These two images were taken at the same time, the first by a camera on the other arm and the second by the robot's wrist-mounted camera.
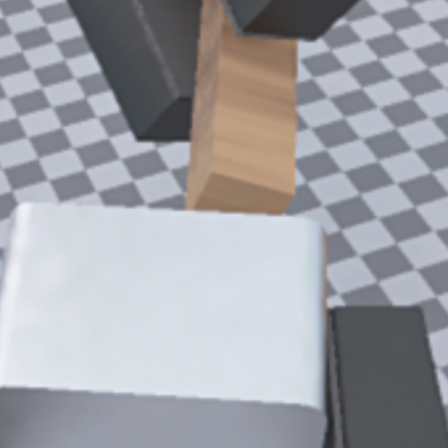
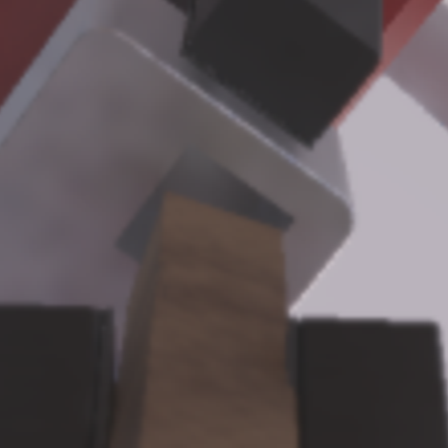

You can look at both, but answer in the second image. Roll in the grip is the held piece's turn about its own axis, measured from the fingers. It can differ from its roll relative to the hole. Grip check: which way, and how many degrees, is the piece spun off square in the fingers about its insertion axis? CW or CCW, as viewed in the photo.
CW 17°

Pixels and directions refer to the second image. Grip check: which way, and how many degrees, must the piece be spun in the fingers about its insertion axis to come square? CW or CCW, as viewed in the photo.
CCW 17°

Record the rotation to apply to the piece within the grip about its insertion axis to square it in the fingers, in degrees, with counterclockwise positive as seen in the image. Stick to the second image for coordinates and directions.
+17°

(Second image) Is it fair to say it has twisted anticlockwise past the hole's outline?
Yes

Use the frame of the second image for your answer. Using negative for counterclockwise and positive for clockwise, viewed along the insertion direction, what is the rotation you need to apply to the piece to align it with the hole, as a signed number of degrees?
+18°
